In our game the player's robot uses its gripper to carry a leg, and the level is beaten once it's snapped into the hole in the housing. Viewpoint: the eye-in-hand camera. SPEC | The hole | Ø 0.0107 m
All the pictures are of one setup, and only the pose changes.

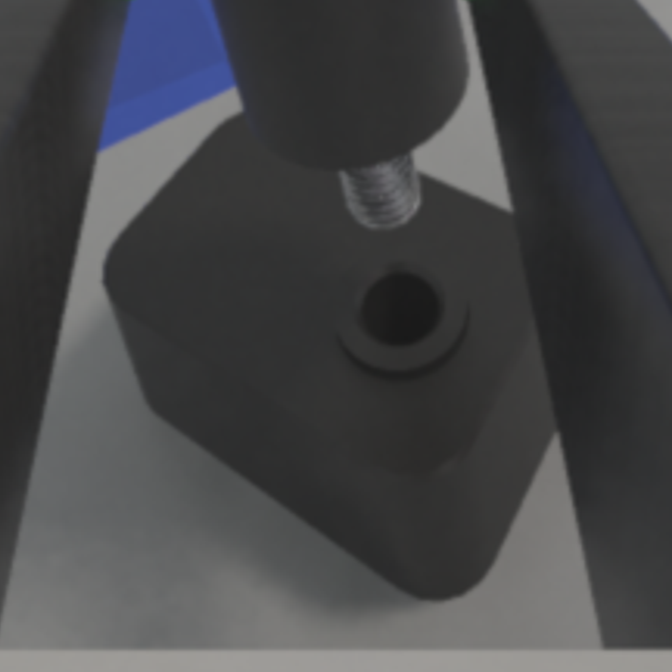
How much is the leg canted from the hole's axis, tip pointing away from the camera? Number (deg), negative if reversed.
0
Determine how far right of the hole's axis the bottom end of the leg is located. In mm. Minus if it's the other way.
0.9
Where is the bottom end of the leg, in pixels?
x=384, y=198
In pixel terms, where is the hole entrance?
x=399, y=303
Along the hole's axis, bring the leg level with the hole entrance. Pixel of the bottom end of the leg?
x=402, y=288

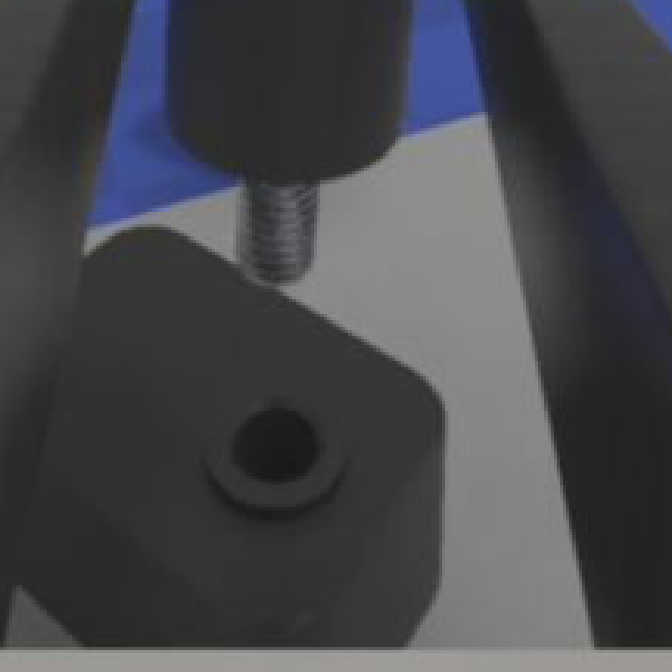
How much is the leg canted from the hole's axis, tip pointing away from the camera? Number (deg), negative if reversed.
0
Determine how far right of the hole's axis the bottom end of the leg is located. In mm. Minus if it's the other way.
0.0
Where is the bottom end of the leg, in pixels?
x=275, y=260
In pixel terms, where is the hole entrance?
x=276, y=438
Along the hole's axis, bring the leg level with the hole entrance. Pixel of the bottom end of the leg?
x=276, y=436

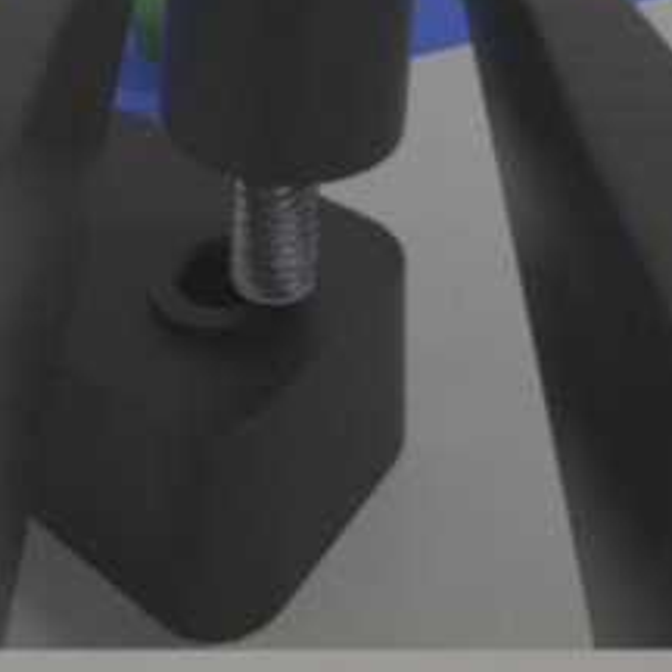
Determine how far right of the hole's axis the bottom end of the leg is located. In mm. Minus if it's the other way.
5.9
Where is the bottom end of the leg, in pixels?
x=272, y=278
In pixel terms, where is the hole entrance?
x=223, y=270
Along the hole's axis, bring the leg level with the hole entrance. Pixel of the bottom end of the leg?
x=272, y=282

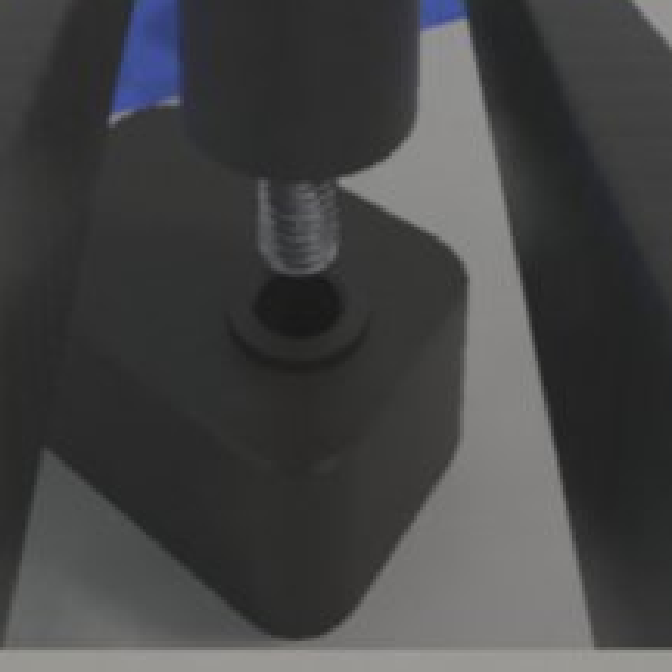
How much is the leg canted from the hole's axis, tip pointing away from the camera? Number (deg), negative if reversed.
0
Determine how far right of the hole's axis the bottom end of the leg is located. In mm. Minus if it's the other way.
0.0
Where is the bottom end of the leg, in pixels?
x=298, y=246
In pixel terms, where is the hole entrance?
x=298, y=297
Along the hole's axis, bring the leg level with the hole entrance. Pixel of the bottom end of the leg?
x=298, y=297

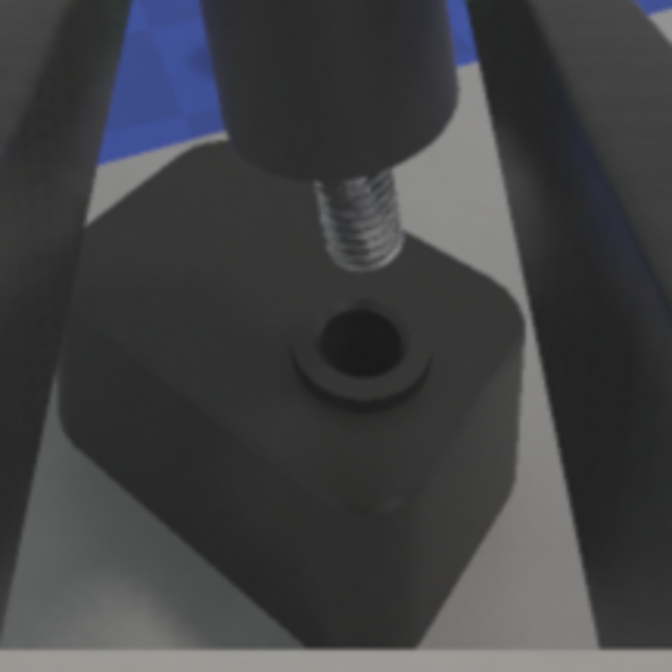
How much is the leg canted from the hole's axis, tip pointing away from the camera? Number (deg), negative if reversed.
1
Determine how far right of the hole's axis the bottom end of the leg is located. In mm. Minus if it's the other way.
0.2
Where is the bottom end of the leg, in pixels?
x=364, y=242
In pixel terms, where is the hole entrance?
x=361, y=336
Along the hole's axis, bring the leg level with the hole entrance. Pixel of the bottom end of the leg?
x=362, y=351

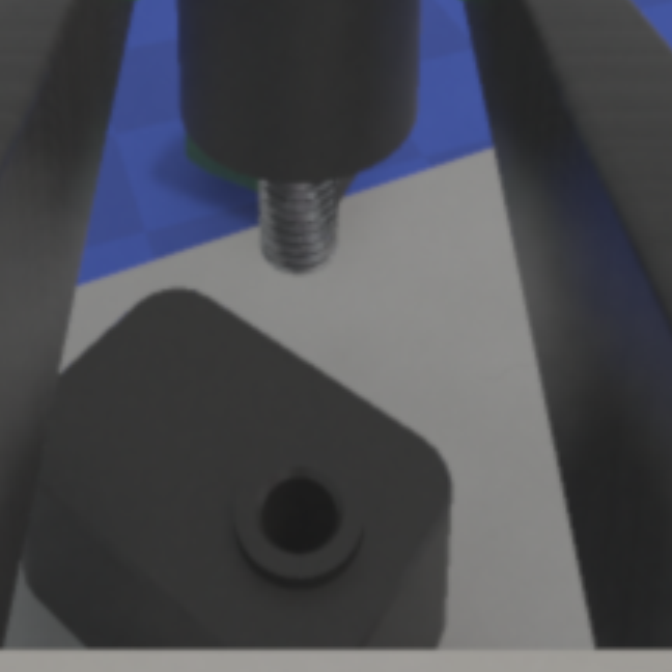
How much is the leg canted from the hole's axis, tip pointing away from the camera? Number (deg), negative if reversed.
0
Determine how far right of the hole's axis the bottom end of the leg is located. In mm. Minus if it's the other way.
-0.1
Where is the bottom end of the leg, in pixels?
x=298, y=246
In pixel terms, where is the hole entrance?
x=299, y=509
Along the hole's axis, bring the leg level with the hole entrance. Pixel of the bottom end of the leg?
x=298, y=544

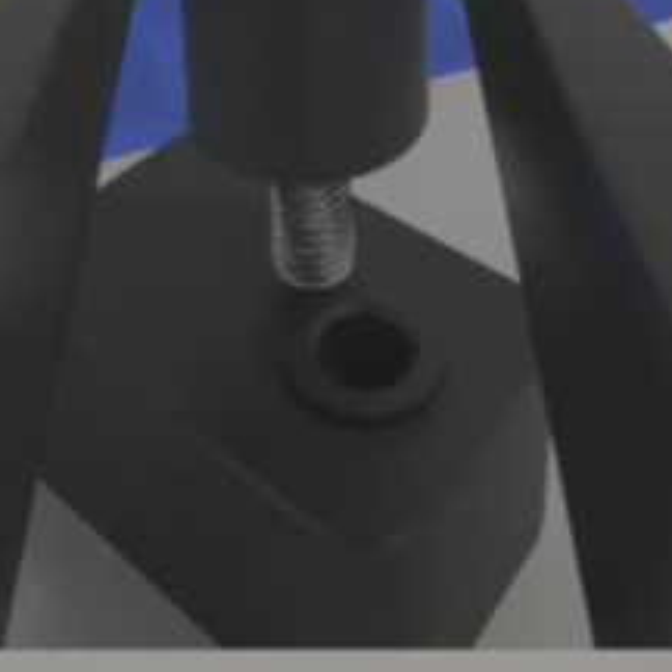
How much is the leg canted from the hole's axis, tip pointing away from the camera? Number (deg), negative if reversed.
0
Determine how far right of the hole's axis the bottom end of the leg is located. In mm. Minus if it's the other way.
-6.0
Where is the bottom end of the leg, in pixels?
x=313, y=261
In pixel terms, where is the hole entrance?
x=363, y=343
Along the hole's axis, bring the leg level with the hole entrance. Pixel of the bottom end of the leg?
x=313, y=267
